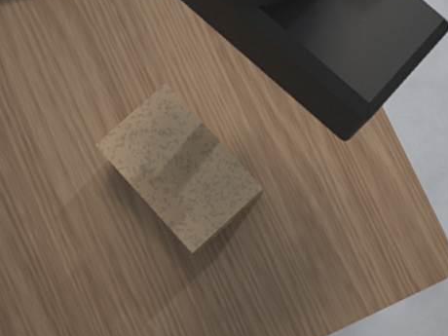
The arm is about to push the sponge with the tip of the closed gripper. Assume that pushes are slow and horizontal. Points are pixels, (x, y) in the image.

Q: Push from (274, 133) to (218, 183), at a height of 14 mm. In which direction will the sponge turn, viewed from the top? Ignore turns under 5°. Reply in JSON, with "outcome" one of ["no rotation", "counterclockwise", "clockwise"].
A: {"outcome": "clockwise"}
